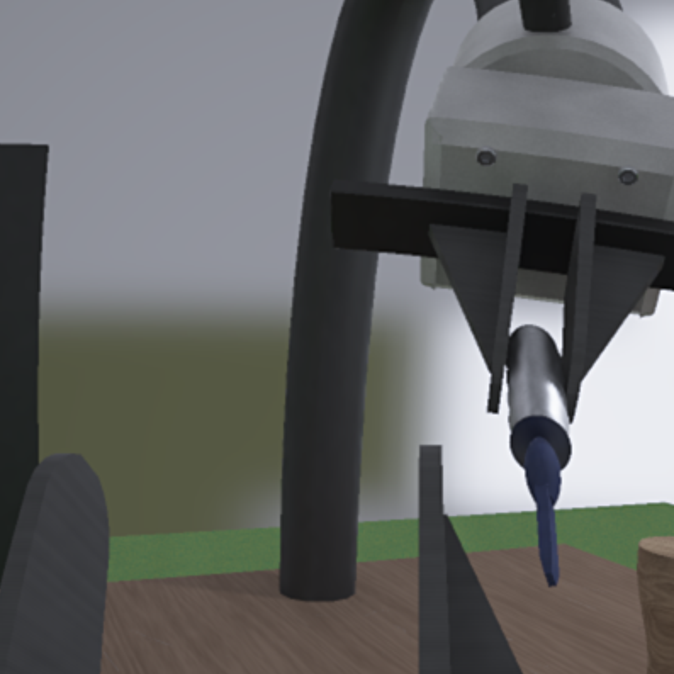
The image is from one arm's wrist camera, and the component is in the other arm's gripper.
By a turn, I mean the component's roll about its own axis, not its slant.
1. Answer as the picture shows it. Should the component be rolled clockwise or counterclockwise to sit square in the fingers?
clockwise
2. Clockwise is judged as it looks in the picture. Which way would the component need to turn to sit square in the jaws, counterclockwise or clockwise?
clockwise
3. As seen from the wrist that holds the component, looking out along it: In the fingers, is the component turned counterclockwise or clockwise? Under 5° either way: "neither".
clockwise
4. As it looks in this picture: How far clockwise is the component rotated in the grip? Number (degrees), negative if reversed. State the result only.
-18.8
